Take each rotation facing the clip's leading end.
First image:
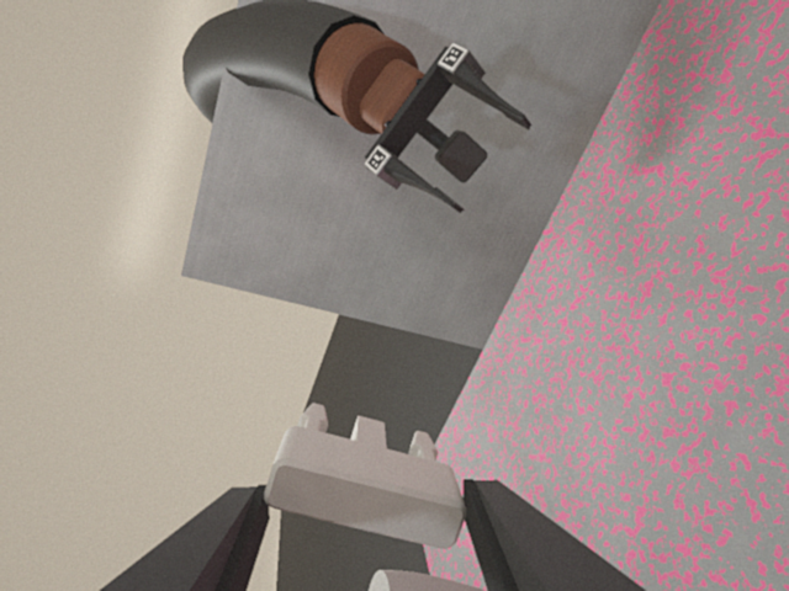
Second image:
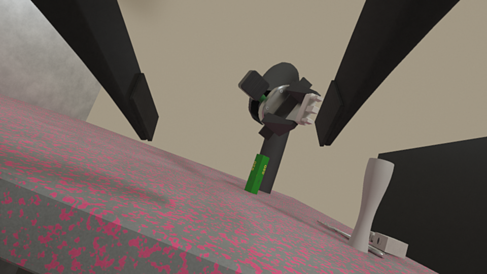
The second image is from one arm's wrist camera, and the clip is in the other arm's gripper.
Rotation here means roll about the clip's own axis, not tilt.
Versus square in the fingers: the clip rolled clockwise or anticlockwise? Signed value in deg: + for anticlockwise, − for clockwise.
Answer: 17
